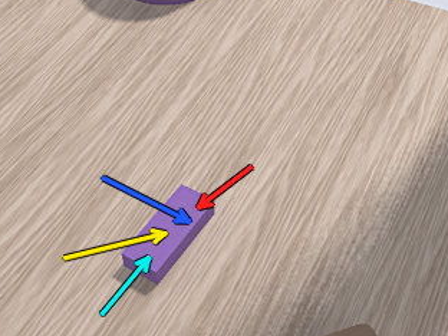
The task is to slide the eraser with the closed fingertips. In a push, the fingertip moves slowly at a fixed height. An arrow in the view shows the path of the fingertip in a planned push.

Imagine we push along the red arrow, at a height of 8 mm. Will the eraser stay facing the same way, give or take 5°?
Yes.
